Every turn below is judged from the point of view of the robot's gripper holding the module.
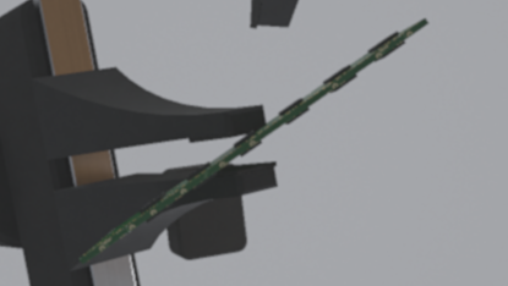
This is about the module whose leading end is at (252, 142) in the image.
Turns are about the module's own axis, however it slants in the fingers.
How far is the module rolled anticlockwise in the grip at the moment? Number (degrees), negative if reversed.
-24

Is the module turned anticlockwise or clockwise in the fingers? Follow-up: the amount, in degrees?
24° clockwise
